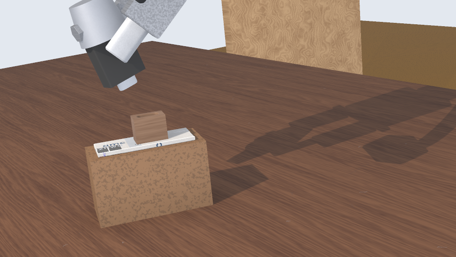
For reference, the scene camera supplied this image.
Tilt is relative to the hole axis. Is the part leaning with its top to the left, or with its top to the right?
Top to the left
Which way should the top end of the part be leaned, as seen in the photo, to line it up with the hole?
Right
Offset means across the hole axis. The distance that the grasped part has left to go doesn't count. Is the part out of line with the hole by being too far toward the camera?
No
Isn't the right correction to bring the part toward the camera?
Yes
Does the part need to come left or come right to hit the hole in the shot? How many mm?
Right, 12 mm
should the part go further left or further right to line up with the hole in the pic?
further right
